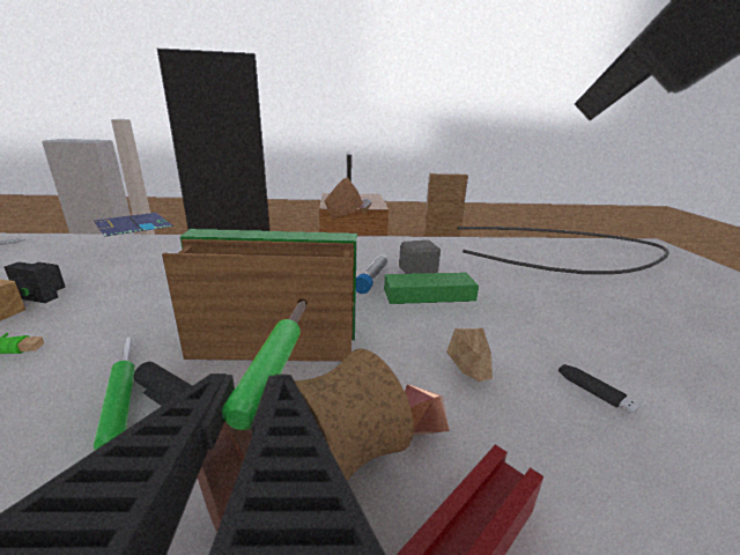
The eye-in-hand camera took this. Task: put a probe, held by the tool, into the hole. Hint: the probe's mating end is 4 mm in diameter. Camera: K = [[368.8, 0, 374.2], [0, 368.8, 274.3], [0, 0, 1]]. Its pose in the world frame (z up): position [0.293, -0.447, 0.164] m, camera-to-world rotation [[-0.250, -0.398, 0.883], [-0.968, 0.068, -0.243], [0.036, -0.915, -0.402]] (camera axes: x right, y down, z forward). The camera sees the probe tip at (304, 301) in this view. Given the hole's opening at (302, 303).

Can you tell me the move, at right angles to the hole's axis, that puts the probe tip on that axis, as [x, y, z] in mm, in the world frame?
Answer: [0.6, 2.6, -6.1]
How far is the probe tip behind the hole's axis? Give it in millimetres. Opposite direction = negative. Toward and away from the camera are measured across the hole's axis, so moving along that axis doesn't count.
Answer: -6.6
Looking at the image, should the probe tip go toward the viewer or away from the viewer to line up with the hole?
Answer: away
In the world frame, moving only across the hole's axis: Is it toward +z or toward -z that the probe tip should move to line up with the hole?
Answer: -z
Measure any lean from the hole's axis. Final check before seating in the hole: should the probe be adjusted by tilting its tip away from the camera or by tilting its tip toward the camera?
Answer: It should be adjusted by tilting its tip 5° toward the camera.
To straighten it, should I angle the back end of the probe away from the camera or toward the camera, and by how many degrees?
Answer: Away from the camera, 5 degrees
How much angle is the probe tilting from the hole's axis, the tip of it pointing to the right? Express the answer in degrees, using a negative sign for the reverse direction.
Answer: 5
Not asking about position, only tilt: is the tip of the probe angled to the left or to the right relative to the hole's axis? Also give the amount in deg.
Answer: right, 5 deg
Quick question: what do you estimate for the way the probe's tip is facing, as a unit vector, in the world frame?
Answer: [0.95, -0.28, -0.10]
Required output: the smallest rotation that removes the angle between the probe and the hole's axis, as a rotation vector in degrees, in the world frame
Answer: [-1, -6, 3]
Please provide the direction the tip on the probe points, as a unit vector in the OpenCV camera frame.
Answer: [0.03, -0.30, 0.95]
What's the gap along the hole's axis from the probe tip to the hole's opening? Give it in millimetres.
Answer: 9.1 mm
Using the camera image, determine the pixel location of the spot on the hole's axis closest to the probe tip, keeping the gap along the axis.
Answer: (299, 311)
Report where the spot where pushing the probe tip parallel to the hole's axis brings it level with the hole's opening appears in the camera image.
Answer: (306, 292)
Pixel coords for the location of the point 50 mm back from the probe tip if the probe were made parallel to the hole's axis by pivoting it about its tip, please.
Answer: (284, 364)
